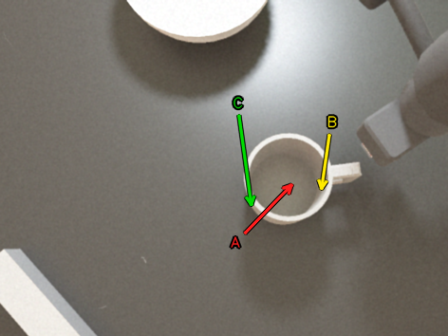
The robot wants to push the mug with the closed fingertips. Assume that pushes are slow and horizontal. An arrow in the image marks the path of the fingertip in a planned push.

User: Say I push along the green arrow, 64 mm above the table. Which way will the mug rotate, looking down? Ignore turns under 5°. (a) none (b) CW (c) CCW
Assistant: c
